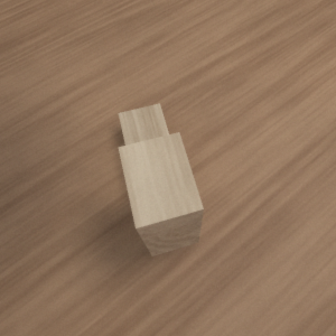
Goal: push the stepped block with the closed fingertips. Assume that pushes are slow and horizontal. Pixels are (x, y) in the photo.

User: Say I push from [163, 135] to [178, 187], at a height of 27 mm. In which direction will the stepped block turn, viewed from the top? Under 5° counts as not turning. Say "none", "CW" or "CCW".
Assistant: CW
